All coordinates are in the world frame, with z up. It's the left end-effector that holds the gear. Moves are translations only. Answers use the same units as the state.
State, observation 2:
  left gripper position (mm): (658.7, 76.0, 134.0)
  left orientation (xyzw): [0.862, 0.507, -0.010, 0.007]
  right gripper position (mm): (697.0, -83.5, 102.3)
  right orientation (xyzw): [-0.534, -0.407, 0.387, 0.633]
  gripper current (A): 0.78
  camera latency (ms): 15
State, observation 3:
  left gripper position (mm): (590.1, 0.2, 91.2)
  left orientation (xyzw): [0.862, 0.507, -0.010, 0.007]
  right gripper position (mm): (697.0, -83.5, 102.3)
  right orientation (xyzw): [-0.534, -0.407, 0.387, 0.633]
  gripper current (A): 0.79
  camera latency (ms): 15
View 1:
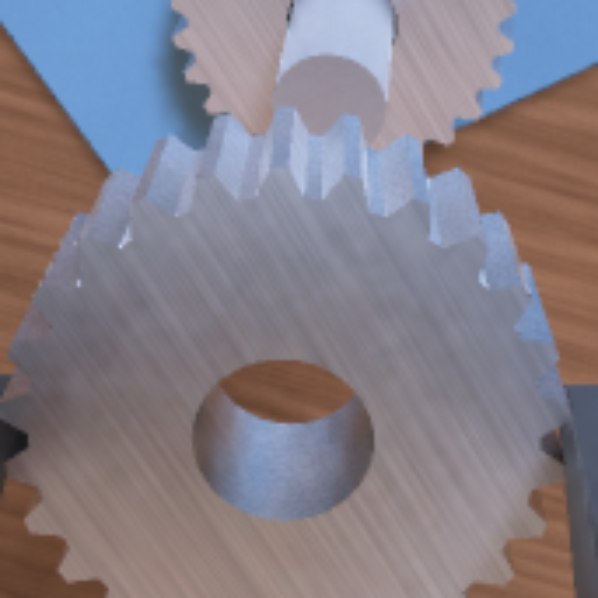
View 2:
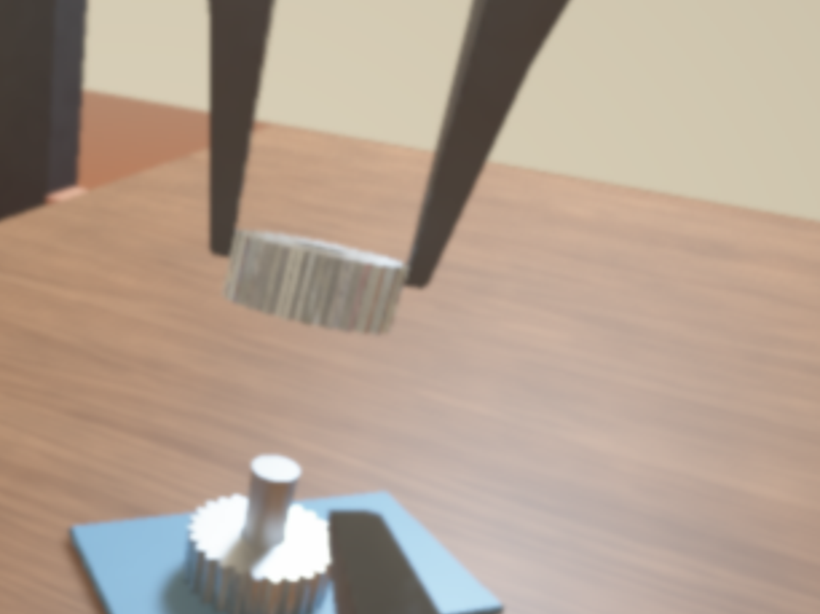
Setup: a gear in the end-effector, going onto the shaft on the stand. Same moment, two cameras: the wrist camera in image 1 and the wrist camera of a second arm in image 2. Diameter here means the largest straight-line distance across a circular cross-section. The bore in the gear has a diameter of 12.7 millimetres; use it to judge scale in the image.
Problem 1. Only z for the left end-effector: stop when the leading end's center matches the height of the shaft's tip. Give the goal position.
(590.1, 0.2, 48.9)
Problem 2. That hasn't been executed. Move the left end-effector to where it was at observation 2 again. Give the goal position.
(658.7, 76.0, 134.0)
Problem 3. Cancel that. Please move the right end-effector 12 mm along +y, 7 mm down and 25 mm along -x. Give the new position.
(672.0, -71.5, 95.3)
